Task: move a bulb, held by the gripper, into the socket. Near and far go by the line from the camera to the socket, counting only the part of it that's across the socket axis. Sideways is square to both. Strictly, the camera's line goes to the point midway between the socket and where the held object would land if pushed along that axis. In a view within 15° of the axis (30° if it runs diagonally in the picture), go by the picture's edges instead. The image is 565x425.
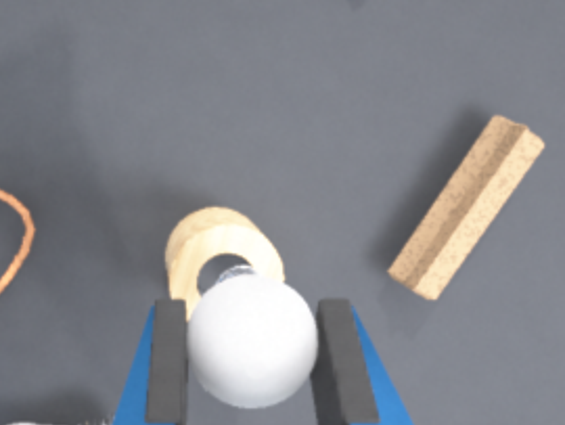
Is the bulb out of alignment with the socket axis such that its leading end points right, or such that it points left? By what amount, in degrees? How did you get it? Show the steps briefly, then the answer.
Leading end at [241, 292]
30 mm back along its center line: [251, 341]
If it were straight, that would be at [266, 339]
The difference has a component of 14.5 px left
At about 5.17 px/mm, that's 14.5 / 5.17 = 2.8 mm
Its tail end leans asin(2.8 / 30) = 5° that way, so its leading end points right
Final answer: Right, 5°

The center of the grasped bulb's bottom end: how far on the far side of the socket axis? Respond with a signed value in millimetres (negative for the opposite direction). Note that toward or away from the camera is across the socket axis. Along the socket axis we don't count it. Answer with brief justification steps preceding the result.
Leading end at [241, 292], socket at [226, 282]
Gap along the axis ≈ 2.9 mm
Pushed straight in, it lands at [239, 288]
Its miss has a component of 11.2 px to the far side
Scale that way ≈ 3.83 px/mm
Offset = 11.2 / 3.83 = 2.9 mm
Final answer: 2.9

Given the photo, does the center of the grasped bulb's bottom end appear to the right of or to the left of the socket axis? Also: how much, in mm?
Right, 2.2 mm
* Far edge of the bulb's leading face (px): [253, 315]
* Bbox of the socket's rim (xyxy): [196, 252, 257, 310]
